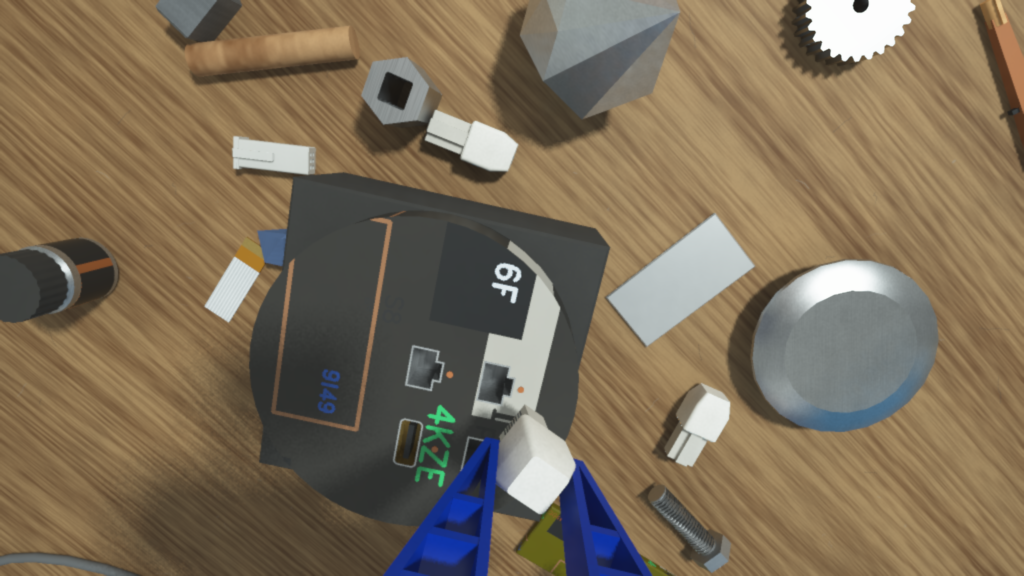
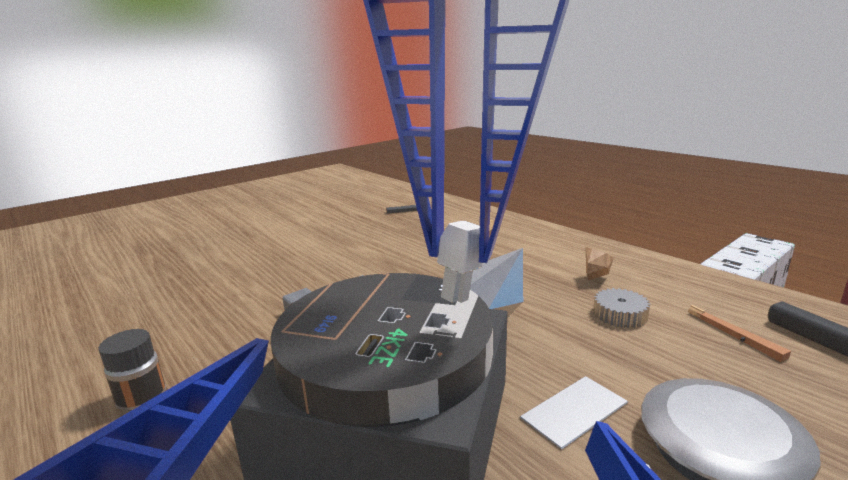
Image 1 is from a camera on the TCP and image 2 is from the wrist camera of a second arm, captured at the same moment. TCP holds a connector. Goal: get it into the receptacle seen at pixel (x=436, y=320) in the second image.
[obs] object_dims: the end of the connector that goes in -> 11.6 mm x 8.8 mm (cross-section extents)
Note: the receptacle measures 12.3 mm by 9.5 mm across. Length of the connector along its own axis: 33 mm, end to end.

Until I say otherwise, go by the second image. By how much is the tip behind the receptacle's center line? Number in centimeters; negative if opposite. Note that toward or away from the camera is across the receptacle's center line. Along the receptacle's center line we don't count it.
-0.66

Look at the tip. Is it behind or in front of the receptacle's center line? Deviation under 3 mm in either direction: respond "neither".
in front

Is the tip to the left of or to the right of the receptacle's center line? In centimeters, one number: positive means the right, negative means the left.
0.87

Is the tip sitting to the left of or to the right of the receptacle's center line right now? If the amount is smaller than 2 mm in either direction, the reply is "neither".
right

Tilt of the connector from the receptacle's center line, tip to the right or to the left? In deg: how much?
9° left

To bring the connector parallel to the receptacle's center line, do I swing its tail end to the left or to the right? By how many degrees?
9° left

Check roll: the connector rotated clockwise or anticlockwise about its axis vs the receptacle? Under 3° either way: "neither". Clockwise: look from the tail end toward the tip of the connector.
clockwise

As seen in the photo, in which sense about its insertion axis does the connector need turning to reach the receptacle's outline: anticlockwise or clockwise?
anticlockwise

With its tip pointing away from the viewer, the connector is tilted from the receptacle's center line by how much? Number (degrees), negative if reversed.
-4
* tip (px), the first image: (521, 426)
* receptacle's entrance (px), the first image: (493, 383)
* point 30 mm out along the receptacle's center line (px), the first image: (483, 430)
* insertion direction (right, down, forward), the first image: [0.03, -0.23, 0.97]
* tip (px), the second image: (454, 297)
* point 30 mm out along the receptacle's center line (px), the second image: (434, 261)
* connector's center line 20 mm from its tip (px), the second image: (461, 254)
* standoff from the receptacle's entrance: 1.54 cm
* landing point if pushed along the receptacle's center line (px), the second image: (455, 327)
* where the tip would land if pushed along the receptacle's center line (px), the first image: (522, 402)
